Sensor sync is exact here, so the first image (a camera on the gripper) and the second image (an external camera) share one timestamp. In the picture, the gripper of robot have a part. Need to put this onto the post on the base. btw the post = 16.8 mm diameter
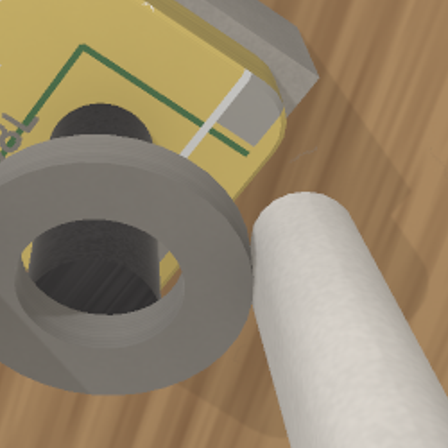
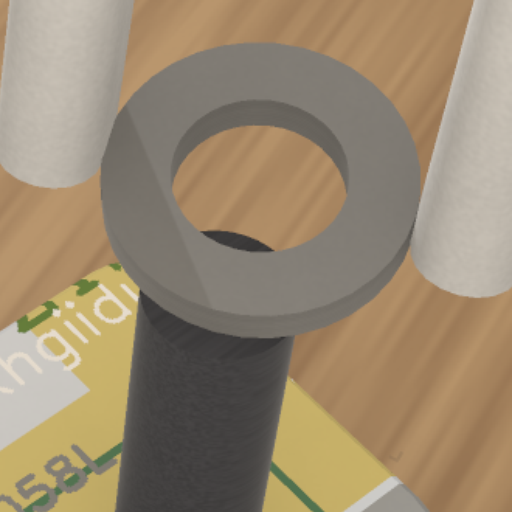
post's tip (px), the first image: (91, 321)
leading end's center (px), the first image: (102, 253)
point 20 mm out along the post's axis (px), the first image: (84, 443)
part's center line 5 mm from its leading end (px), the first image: (99, 285)
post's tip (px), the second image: (220, 293)
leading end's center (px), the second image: (258, 199)
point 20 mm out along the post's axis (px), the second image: (238, 169)
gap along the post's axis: 3 mm
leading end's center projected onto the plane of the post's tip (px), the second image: (255, 217)
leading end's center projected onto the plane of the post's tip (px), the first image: (102, 239)

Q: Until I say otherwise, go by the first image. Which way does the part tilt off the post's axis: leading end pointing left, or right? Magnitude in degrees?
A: right, 2.1°

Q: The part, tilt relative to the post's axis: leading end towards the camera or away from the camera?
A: towards

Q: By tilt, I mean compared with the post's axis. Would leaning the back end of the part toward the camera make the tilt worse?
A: No

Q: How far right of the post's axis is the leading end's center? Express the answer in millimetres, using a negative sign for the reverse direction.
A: 1

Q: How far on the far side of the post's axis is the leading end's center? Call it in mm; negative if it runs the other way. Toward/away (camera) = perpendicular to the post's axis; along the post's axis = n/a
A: -11

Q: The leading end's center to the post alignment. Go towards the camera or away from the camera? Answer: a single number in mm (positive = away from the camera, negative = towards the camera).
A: 11

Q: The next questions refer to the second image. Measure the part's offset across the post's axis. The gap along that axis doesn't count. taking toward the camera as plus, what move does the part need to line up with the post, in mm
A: +11 mm

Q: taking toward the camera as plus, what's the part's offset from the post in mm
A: -11 mm
